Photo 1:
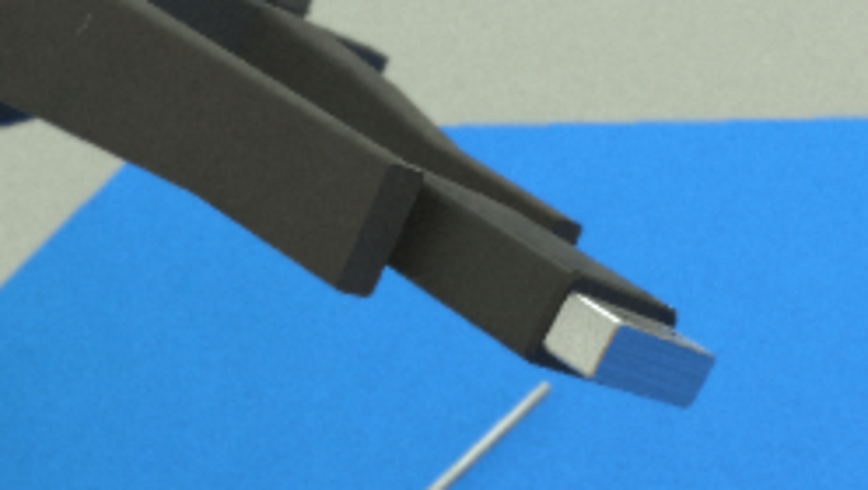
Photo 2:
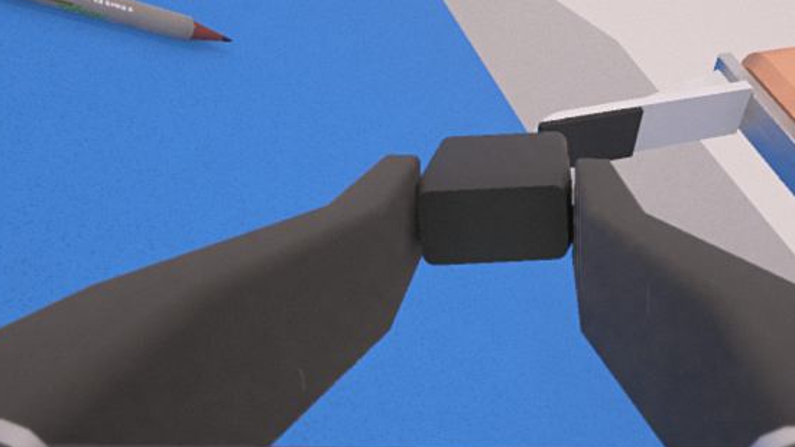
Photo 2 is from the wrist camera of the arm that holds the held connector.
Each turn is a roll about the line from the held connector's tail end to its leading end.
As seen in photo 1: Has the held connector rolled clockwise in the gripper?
yes
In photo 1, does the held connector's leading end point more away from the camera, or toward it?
toward
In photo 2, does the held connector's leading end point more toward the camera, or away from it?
away
